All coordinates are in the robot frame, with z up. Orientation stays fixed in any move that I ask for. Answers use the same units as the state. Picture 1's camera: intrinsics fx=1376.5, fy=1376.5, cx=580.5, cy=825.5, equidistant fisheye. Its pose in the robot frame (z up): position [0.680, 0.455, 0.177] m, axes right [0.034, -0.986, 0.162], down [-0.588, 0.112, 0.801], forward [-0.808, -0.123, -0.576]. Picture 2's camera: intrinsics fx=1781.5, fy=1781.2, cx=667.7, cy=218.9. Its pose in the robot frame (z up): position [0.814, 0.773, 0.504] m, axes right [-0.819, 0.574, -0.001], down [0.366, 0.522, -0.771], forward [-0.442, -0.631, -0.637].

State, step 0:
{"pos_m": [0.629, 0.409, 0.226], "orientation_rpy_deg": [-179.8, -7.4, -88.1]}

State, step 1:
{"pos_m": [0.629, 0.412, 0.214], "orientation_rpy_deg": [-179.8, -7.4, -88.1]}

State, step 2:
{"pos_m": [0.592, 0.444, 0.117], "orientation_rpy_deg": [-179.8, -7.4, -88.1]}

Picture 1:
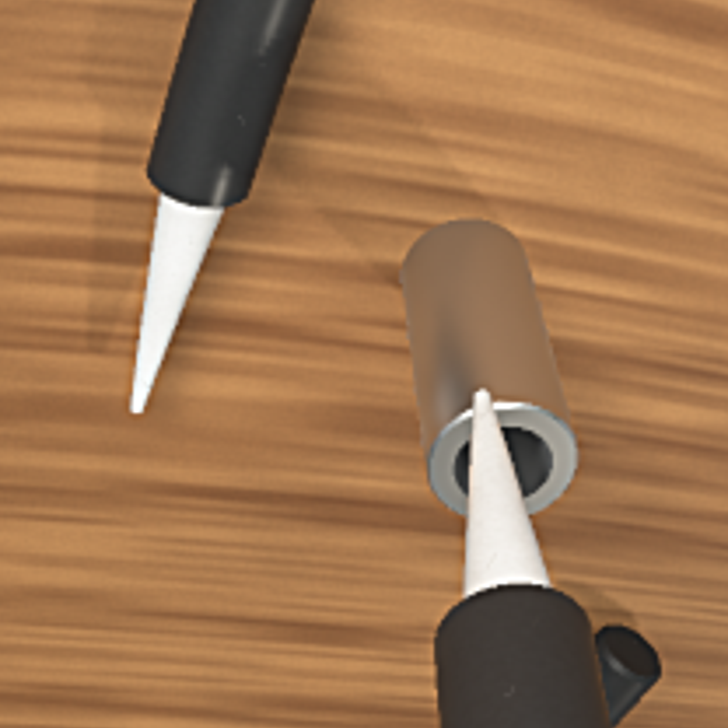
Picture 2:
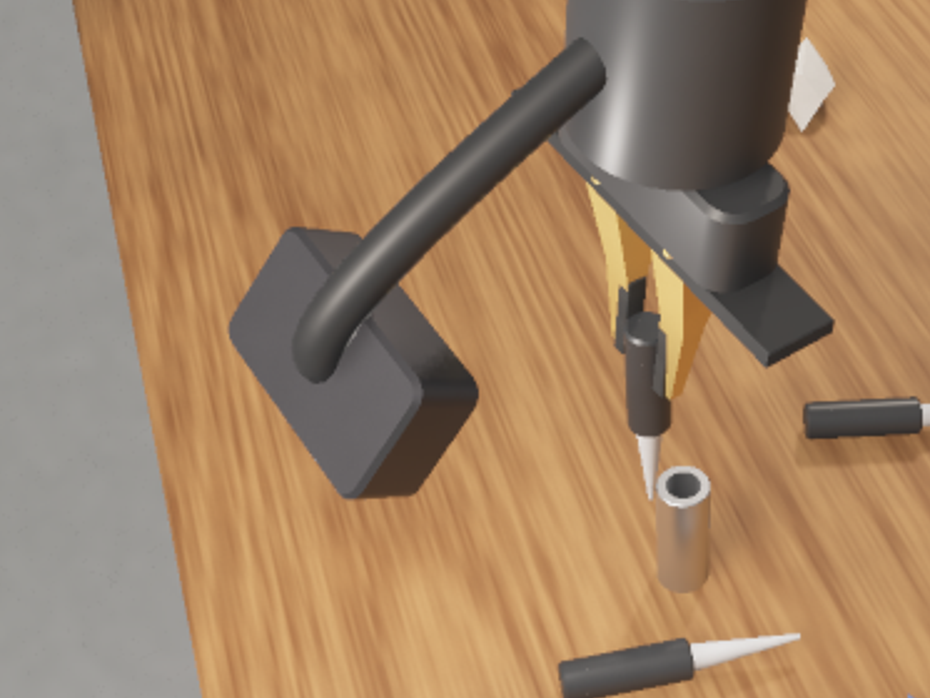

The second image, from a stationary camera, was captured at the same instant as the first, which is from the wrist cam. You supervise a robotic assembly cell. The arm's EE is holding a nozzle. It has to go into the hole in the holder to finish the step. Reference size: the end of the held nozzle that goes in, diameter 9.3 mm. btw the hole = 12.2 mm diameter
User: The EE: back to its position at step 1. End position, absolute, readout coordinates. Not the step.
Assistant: [0.629, 0.412, 0.214]

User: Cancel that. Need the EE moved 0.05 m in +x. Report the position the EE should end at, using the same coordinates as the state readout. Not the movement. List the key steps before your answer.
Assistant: Now at [0.592, 0.444, 0.117]
Move by [0.050, 0.000, 0.000]
x: 0.592 + 0.050 = 0.642
y: 0.444 + 0.000 = 0.444
z: 0.117 + 0.000 = 0.117
Final answer: [0.642, 0.444, 0.117]

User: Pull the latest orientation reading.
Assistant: [-179.8, -7.4, -88.1]

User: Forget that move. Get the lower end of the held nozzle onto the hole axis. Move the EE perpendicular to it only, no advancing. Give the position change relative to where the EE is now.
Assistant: [-0.015, -0.003, 0.000]
